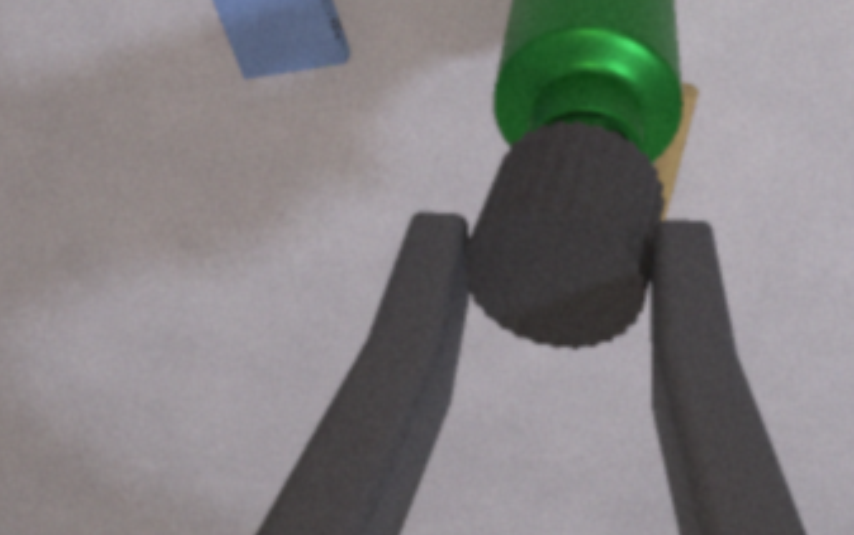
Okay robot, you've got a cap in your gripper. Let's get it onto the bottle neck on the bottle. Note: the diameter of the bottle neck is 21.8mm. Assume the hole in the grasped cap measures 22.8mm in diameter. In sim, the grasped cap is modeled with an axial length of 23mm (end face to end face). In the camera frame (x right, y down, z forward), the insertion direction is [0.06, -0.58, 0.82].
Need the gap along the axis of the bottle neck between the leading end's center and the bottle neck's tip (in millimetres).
14.7 mm
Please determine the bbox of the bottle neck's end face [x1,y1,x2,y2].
[527, 110, 642, 202]
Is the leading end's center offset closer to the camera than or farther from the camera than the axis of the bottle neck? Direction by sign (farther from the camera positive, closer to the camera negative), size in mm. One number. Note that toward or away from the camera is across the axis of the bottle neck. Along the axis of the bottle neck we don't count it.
-3.8
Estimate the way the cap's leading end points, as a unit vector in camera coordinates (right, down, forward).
[0.21, -0.57, 0.80]
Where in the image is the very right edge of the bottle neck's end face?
(642, 161)
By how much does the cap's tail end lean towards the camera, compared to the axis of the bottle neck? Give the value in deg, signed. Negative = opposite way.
-1
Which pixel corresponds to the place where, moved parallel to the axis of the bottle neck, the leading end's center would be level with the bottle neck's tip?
(583, 140)
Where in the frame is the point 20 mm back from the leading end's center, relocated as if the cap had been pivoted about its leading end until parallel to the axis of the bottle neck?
(575, 274)
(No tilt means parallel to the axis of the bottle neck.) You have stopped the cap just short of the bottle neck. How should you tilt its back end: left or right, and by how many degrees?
Right, 8°
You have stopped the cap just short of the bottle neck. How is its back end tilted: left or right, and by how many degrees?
Left, 8°
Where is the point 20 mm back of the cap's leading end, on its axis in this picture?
(556, 273)
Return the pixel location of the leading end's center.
(580, 192)
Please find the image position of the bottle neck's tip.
(584, 157)
